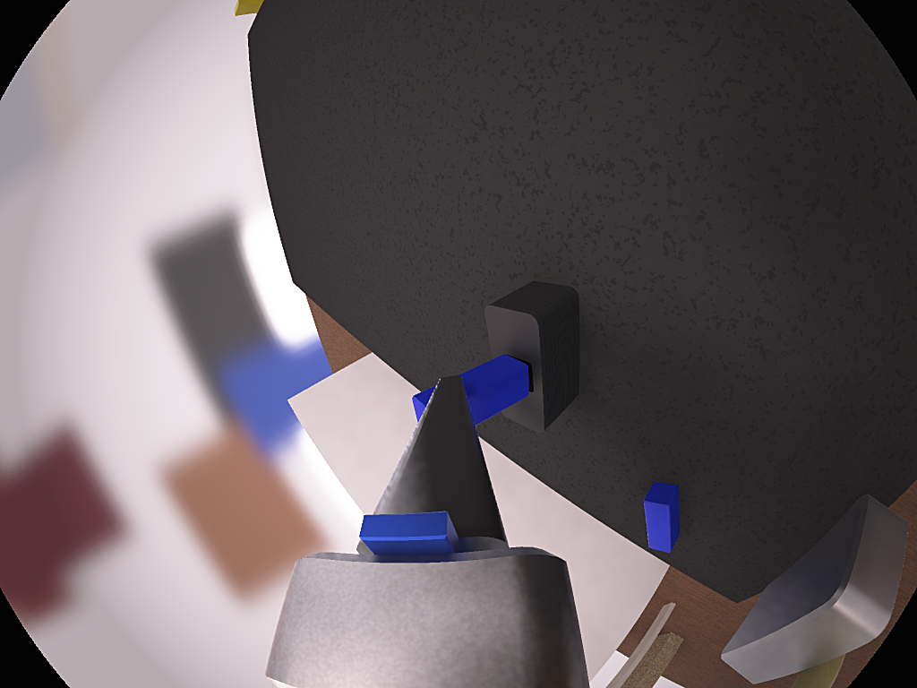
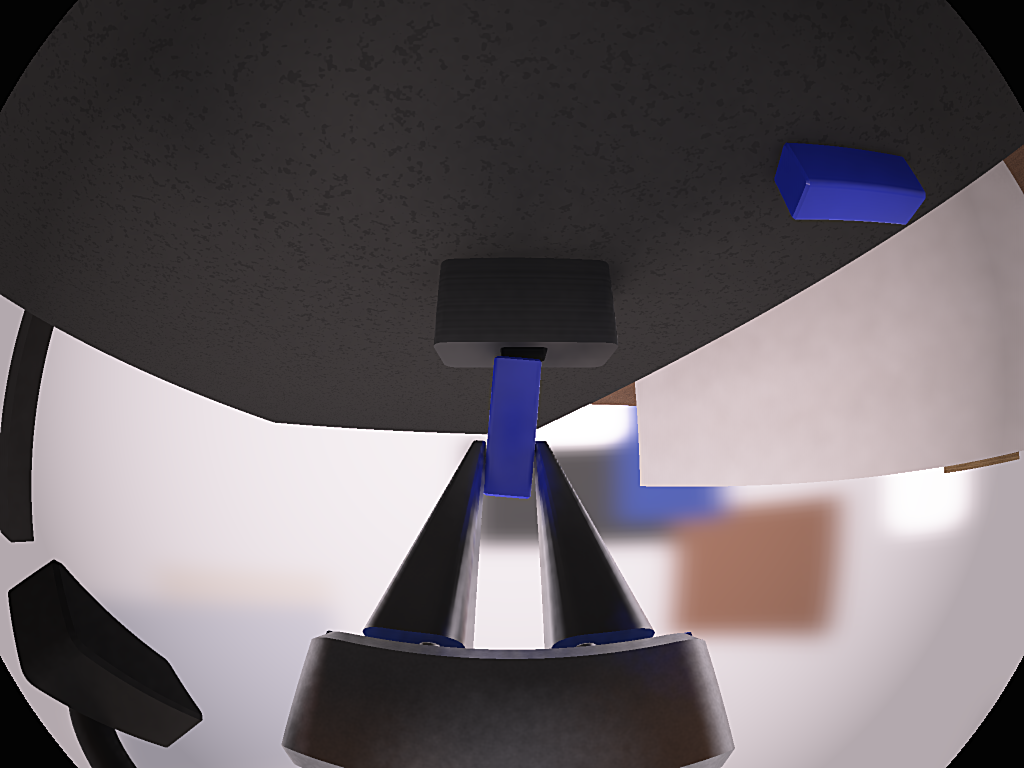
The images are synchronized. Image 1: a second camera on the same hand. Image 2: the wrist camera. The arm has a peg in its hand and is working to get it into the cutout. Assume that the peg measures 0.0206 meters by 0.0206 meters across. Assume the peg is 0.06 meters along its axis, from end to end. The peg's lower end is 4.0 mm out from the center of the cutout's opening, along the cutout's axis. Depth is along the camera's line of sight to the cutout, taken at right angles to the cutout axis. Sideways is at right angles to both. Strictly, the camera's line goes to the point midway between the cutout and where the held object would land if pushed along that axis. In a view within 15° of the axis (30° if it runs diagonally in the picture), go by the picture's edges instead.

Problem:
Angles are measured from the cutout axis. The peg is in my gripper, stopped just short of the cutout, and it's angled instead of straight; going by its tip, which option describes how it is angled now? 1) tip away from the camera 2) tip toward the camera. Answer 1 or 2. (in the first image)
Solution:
2

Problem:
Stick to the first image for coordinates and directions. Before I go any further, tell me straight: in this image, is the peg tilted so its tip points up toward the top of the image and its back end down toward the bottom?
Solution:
No

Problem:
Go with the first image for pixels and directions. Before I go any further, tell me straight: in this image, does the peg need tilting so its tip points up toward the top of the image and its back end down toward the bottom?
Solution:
Yes

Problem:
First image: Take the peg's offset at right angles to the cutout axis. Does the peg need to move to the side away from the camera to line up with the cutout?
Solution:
Yes
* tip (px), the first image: (516, 374)
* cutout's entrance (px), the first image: (518, 373)
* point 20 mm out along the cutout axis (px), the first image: (495, 391)
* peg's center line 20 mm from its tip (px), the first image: (489, 388)
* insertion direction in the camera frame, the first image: [0.73, -0.44, 0.53]
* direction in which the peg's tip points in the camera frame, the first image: [0.82, -0.33, 0.47]
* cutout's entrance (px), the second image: (523, 354)
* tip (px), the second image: (517, 361)
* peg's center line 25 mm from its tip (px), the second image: (513, 415)
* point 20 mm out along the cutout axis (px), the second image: (523, 396)
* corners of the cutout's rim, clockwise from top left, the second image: (500, 347), (548, 347), (544, 361), (501, 361)
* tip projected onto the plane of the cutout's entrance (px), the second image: (517, 353)
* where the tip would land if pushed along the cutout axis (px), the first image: (521, 370)
